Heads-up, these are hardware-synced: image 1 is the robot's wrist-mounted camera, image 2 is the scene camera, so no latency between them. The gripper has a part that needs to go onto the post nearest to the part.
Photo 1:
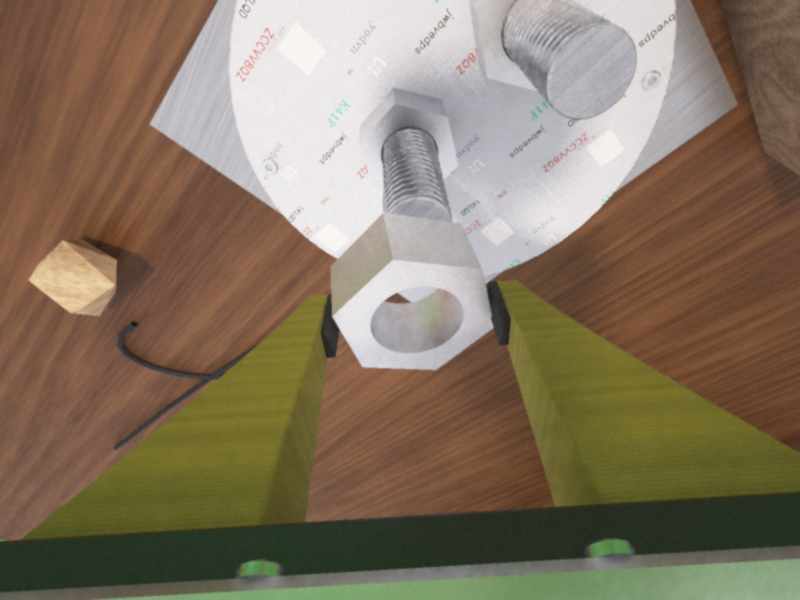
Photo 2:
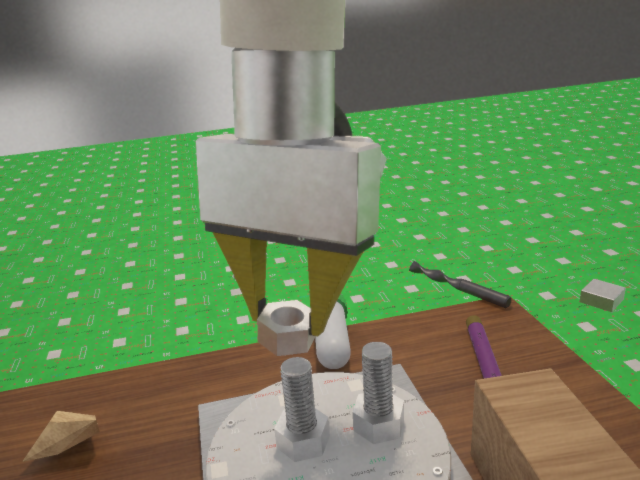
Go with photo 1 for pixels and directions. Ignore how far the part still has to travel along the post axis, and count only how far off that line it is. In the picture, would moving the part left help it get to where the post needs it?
No
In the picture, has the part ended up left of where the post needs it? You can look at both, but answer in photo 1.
Yes
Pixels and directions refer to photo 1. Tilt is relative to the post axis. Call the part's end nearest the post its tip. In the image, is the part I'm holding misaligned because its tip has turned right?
No
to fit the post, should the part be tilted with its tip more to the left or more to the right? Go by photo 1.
right
